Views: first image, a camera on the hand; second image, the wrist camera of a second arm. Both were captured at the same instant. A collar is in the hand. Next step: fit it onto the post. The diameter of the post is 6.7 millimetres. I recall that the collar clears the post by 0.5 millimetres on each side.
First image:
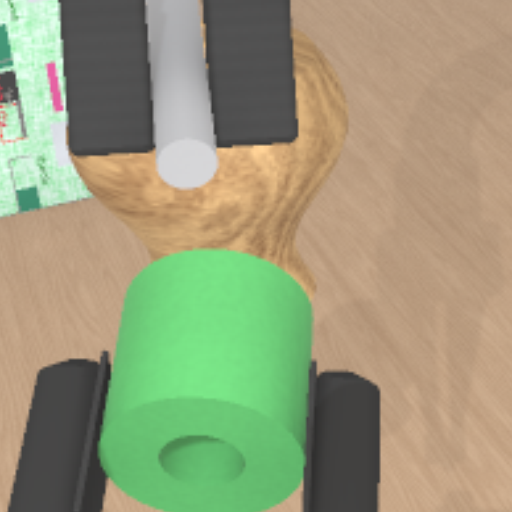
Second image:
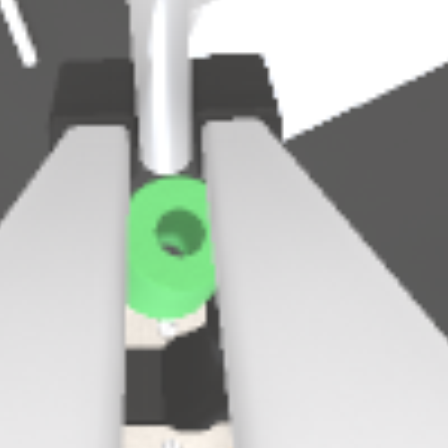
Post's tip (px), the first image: (187, 164)
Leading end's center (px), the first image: (218, 312)
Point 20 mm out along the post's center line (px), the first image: (198, 283)
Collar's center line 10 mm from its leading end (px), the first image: (209, 394)
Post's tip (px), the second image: (166, 152)
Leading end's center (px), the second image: (180, 232)
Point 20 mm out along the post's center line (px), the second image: (168, 218)
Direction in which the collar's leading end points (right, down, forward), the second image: [0.12, -0.42, -0.90]
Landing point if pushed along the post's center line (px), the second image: (178, 153)
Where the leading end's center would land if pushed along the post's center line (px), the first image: (202, 161)

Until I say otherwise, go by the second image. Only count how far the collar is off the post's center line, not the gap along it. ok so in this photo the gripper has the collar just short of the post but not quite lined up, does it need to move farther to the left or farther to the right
farther to the left

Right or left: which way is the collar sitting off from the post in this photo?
right

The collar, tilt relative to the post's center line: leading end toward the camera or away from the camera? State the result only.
Toward

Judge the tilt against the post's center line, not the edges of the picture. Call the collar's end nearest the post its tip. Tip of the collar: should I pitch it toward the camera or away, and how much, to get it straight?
Away, 7°

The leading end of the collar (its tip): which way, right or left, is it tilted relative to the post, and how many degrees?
Right, 9°

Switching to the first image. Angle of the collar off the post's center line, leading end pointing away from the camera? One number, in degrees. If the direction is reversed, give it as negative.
-7

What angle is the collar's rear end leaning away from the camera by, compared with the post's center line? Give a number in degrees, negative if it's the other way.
7
